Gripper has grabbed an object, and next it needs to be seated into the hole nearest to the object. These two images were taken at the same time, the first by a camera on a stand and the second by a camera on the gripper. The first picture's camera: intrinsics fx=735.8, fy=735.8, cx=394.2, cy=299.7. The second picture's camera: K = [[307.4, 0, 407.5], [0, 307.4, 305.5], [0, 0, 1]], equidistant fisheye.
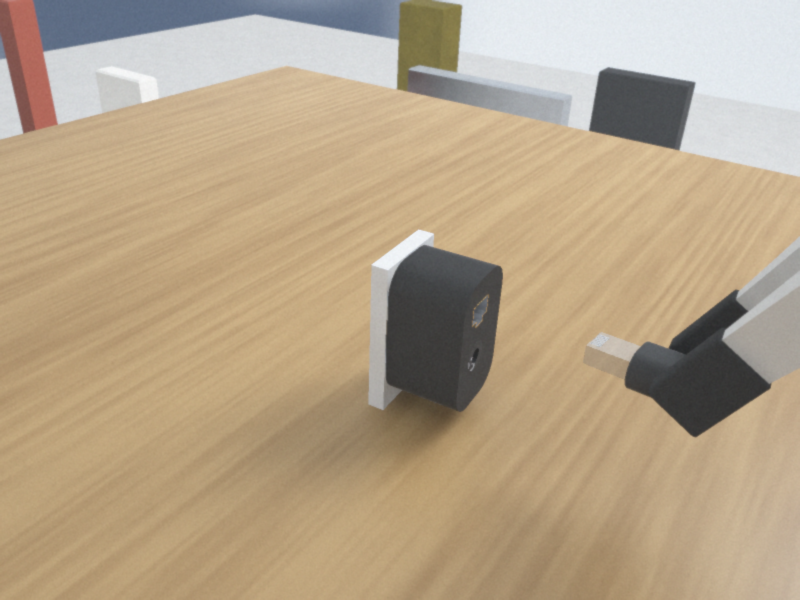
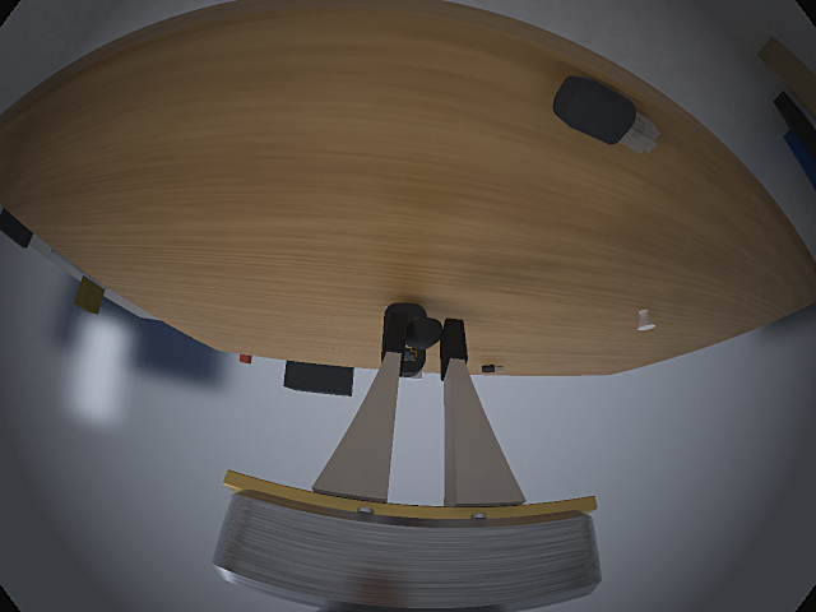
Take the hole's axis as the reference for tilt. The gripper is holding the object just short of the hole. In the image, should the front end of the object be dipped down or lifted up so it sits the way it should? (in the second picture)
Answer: down

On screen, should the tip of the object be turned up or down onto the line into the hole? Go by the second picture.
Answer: down

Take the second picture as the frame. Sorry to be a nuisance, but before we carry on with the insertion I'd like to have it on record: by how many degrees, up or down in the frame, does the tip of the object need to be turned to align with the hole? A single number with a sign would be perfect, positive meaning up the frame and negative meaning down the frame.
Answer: -2°

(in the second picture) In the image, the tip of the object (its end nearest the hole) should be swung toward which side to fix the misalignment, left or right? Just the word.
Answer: right
